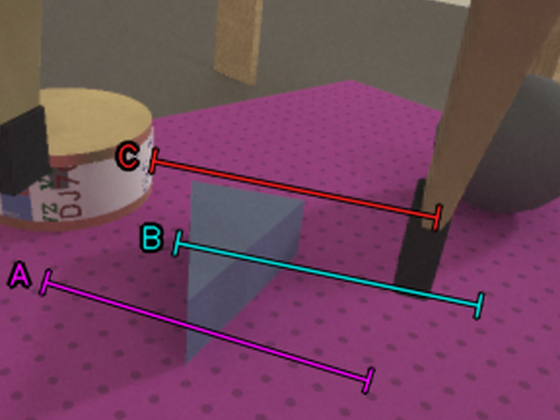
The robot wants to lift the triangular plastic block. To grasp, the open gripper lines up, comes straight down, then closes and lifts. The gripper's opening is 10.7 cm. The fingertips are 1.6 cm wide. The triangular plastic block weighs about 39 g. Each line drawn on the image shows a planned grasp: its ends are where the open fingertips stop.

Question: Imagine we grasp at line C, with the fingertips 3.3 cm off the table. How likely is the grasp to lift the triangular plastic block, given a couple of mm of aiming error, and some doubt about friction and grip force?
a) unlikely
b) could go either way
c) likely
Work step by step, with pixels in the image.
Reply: Open fingertips: [153, 161] and [437, 217]
Way in: clear.
Between the pads: nothing. They close 0.8 cm short of it.
Answer: a
